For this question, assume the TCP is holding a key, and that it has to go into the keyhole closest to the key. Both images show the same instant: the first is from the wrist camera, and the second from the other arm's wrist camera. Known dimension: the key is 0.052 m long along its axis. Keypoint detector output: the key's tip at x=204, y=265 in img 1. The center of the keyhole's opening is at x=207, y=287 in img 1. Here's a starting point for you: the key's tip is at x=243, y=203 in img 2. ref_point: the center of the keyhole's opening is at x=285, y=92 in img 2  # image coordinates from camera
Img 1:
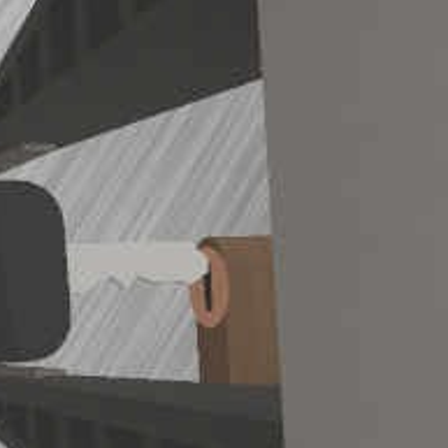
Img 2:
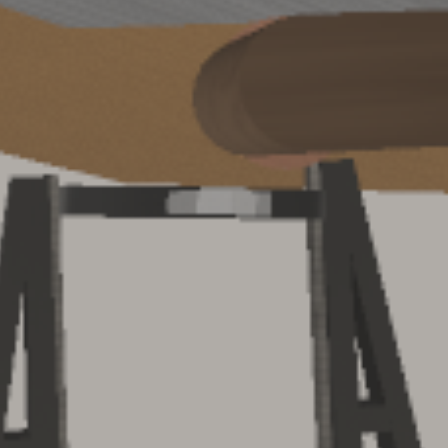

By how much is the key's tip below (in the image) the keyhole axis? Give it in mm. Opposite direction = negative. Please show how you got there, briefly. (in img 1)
Leading end at x=204, y=265, keyhole at x=207, y=287
Gap along the axis ≈ 5.7 mm
Pushed straight in, it lands at x=236, y=264
Its miss has a component of 21.7 px up in the image
Scale that way ≈ 6.06 px/mm
Offset = 21.7 / 6.06 = 3.6 mm
=> -3.6
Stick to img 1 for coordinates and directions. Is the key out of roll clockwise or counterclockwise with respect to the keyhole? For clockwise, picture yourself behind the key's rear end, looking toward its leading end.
Counterclockwise
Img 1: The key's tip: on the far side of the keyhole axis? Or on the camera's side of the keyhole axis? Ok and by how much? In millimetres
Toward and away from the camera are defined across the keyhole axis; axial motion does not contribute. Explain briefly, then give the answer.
Leading end at x=204, y=265, keyhole at x=207, y=287
Gap along the axis ≈ 5.7 mm
Pushed straight in, it lands at x=236, y=264
Its miss has a component of 29.0 px towards the camera
Scale that way ≈ 3.05 px/mm
Offset = 29.0 / 3.05 = 9.5 mm
=> 9.5 mm to the camera's side
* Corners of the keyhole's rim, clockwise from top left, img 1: x=202, y=263, x=210, y=262, x=213, y=311, x=205, y=311
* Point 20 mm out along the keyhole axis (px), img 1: x=98, y=291
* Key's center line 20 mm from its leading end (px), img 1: x=88, y=269
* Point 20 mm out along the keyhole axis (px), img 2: x=248, y=103
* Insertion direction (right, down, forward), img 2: [0.29, -0.10, -0.95]
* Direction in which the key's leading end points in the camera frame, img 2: [0.29, -0.10, -0.95]
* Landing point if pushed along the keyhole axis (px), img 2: x=254, y=203
